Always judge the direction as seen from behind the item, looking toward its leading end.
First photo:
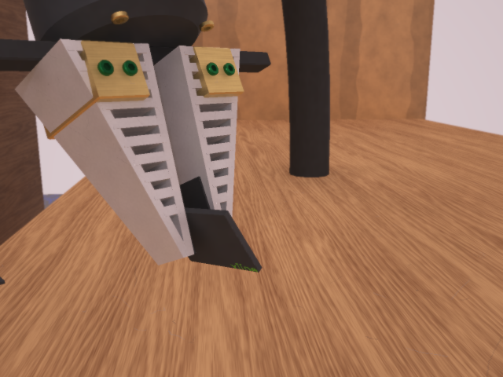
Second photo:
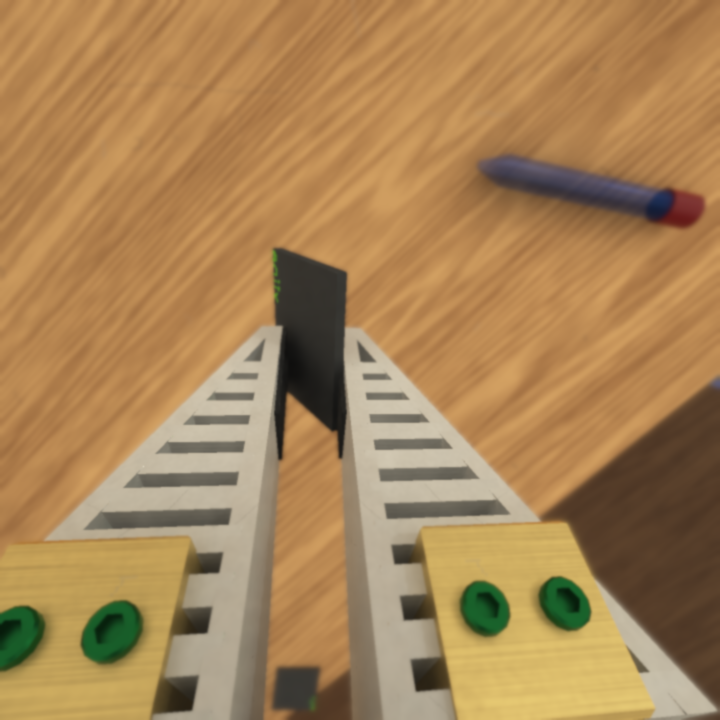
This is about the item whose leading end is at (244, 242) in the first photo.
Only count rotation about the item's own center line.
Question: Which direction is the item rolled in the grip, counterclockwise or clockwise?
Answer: clockwise
